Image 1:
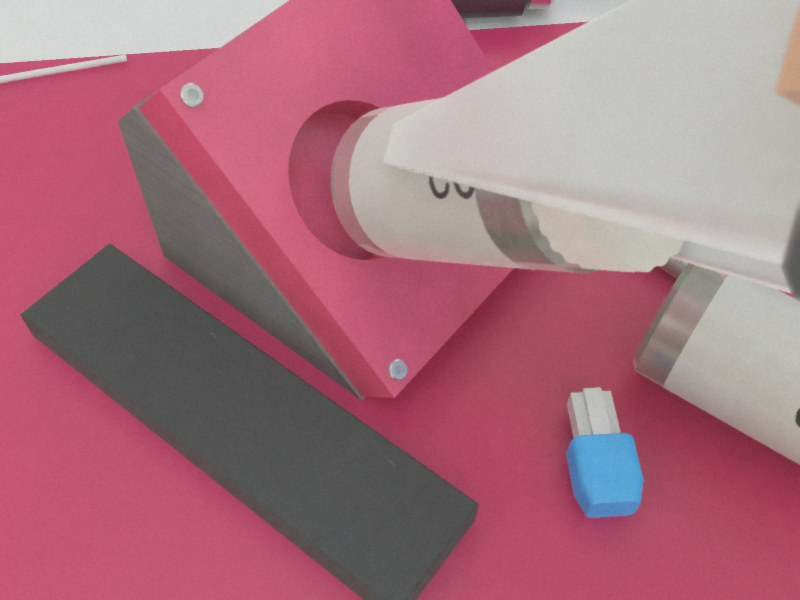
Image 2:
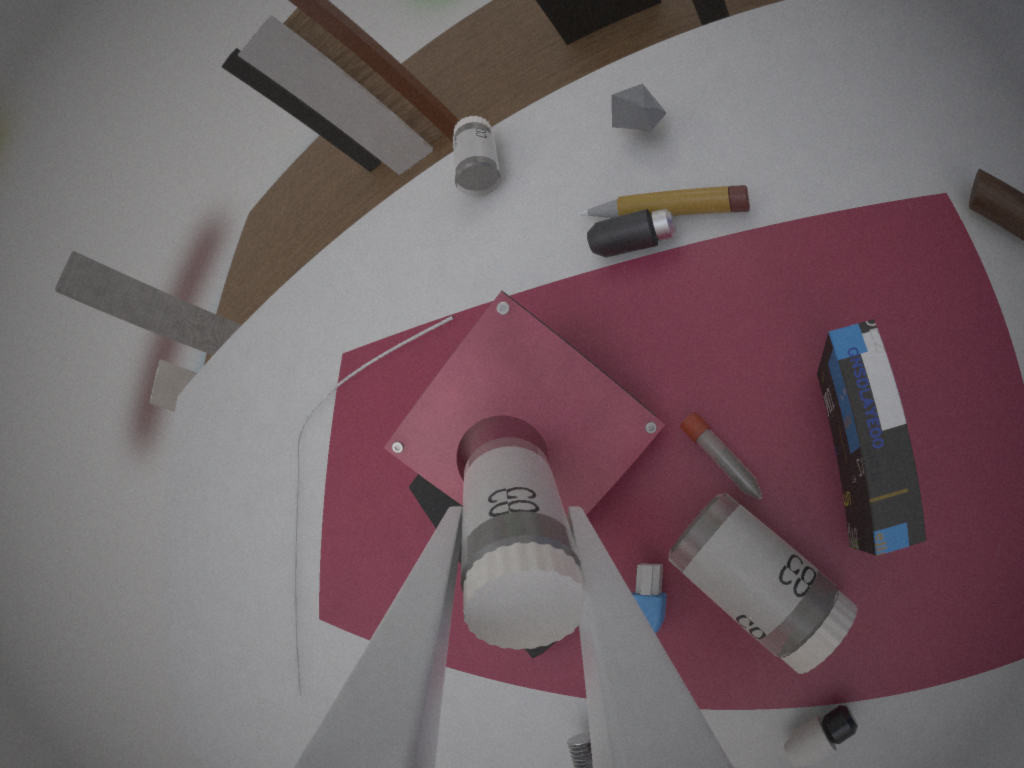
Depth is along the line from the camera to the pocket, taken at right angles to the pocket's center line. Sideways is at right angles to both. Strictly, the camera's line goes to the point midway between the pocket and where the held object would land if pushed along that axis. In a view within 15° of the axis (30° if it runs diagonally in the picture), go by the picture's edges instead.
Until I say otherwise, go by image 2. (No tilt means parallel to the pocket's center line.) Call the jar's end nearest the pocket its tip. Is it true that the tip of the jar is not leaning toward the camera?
No

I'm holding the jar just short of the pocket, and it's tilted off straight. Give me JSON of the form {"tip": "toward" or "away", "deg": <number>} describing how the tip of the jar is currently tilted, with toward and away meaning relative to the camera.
{"tip": "toward", "deg": 8}

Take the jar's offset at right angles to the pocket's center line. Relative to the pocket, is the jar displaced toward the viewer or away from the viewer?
Away from the viewer

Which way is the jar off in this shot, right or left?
It's off to the right.

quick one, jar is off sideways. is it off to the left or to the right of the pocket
to the right

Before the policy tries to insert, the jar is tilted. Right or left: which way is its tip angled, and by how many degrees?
Left, 5 degrees
